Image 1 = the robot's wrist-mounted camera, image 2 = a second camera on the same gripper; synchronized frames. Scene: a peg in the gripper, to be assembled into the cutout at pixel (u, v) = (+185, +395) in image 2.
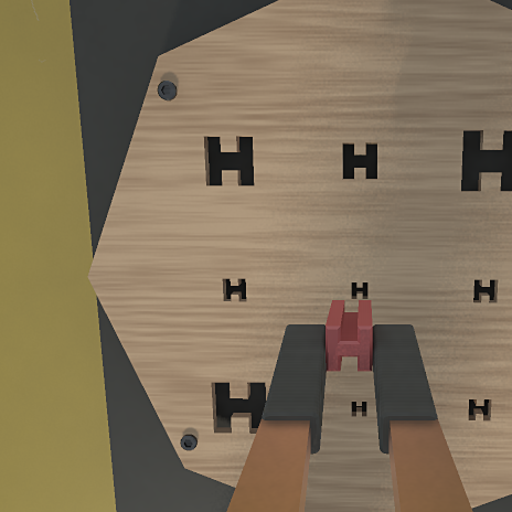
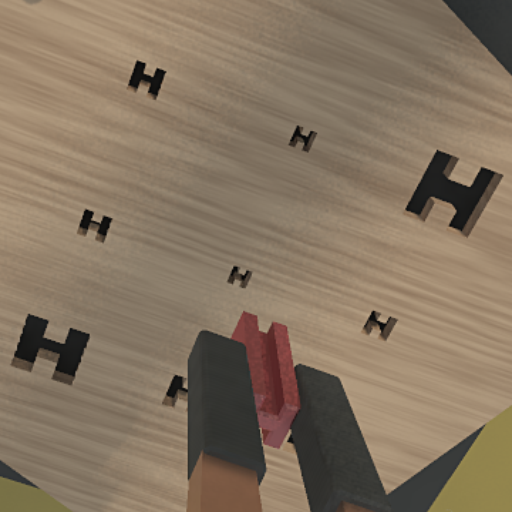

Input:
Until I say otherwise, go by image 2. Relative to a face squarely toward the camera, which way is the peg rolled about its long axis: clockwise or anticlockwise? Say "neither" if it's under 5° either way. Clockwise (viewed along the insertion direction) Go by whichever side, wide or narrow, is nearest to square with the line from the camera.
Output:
Clockwise

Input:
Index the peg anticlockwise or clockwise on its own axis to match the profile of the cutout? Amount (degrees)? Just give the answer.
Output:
0°

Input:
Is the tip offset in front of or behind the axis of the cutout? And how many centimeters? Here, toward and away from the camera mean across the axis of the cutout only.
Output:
3.56 cm in front

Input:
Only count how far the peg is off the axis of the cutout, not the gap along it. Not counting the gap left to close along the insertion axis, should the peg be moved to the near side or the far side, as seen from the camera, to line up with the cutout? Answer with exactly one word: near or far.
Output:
far

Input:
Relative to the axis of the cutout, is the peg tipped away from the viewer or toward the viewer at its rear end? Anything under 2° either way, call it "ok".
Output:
ok

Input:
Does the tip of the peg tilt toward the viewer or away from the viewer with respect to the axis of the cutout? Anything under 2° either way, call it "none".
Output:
none

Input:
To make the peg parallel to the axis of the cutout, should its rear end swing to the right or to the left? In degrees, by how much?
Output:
0°
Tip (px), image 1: x=351, y=318
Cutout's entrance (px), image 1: x=360, y=161
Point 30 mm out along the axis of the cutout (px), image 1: x=359, y=157
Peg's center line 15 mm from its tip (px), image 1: x=350, y=333
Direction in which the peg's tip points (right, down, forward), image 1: [0.02, -0.22, 0.98]
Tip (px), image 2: x=255, y=335
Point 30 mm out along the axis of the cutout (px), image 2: x=182, y=473
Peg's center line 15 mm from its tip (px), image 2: x=260, y=377
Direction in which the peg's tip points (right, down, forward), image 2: [0.04, -0.42, 0.91]
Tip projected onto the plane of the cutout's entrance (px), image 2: x=249, y=272
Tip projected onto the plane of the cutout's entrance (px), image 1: x=353, y=297
